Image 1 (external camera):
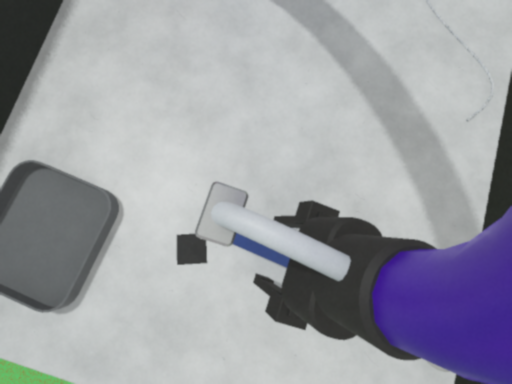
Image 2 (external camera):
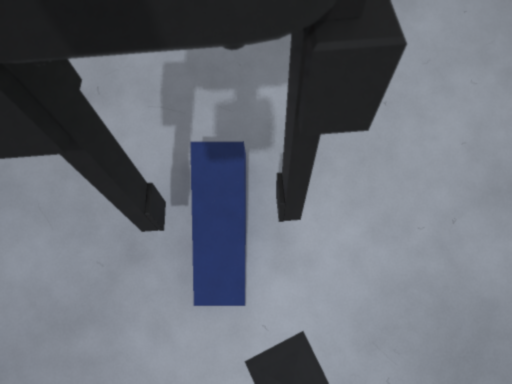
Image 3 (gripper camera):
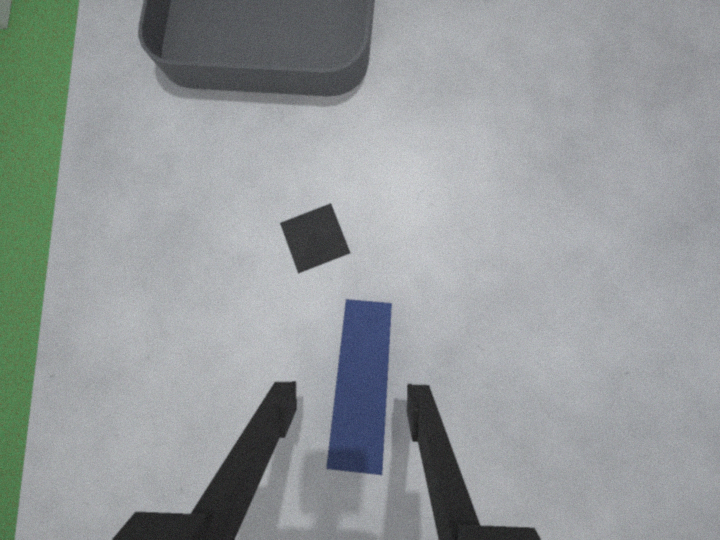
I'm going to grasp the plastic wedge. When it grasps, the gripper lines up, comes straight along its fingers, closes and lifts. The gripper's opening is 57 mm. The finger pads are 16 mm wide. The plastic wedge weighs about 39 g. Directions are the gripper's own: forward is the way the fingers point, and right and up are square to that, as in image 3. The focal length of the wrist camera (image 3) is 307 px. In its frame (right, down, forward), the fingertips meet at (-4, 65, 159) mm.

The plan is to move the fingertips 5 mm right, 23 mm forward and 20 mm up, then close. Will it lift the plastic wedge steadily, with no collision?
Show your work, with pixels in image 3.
Open fingertips: (313, 341) and (411, 343)
Their height above the table: 21 mm
Way in: clear.
Between the pads: nothing. They close 8 mm short of it.
Answer: No.
